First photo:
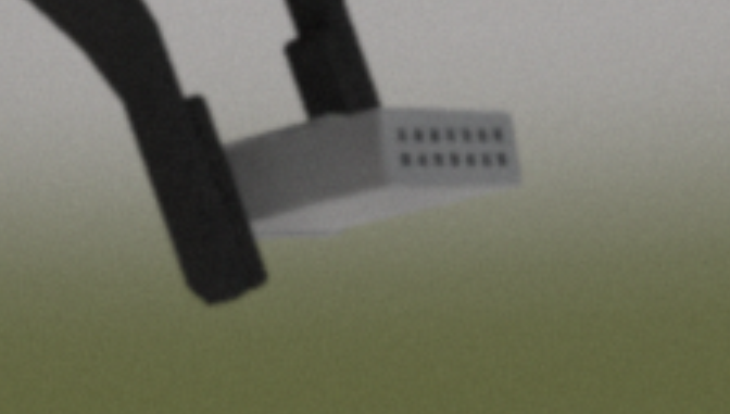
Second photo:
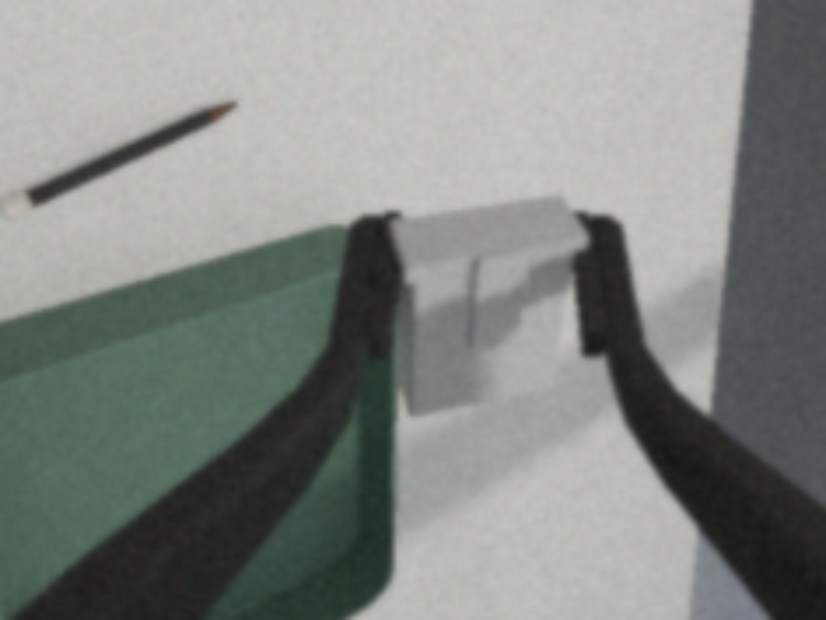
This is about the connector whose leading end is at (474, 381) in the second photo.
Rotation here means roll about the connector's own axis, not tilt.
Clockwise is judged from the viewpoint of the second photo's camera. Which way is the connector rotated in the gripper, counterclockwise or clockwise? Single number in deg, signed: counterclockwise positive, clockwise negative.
18.3
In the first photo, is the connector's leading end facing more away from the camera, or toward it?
Toward
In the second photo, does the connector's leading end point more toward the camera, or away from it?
Away
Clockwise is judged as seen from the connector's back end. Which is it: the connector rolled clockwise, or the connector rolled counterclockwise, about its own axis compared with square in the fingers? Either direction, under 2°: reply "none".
Counterclockwise
